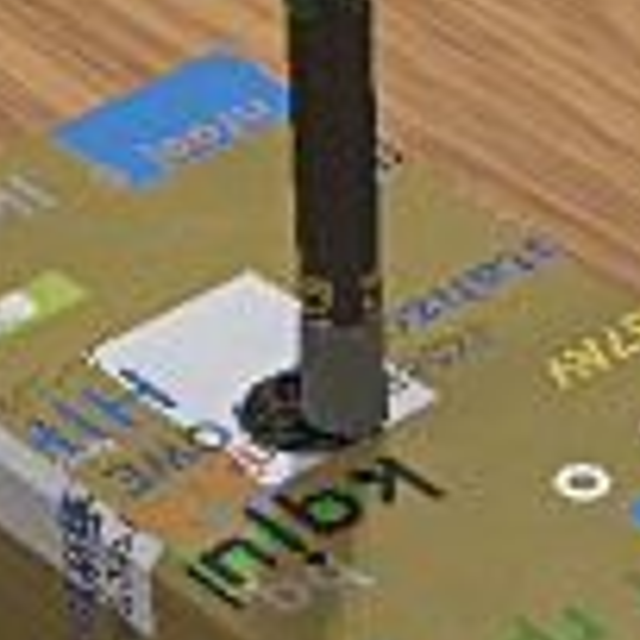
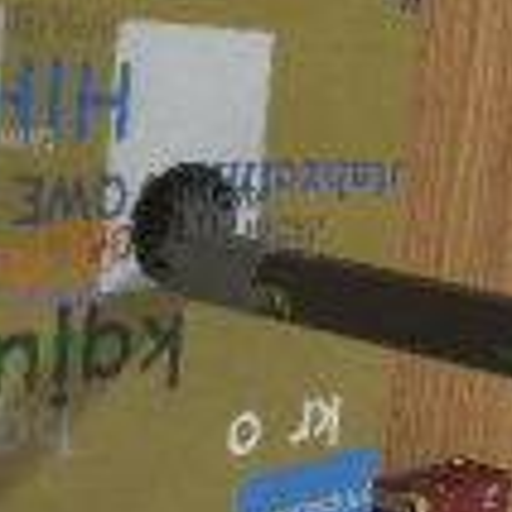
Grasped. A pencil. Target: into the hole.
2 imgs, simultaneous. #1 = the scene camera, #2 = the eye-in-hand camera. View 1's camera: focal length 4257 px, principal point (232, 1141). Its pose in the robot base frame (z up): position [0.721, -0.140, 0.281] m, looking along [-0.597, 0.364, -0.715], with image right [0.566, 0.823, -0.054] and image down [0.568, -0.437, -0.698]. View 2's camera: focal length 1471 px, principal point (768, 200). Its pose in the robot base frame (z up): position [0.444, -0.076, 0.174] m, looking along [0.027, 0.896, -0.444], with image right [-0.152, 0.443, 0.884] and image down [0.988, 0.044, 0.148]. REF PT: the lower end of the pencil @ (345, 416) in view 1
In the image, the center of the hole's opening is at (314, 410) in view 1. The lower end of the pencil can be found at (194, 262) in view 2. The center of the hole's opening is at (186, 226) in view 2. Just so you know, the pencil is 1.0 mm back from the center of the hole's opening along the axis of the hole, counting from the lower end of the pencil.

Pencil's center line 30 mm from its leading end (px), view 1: (332, 124)
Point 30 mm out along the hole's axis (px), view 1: (299, 119)
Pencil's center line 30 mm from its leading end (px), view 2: (418, 314)
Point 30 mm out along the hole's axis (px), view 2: (410, 274)
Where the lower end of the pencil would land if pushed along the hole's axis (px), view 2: (187, 261)
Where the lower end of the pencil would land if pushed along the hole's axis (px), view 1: (345, 426)
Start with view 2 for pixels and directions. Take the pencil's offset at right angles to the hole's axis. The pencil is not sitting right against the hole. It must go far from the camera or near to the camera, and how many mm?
Near to the camera, by 1.4 mm.
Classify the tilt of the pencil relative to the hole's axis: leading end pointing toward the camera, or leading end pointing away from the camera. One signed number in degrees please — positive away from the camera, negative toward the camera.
0
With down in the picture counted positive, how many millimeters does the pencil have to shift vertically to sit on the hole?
-3.5 mm
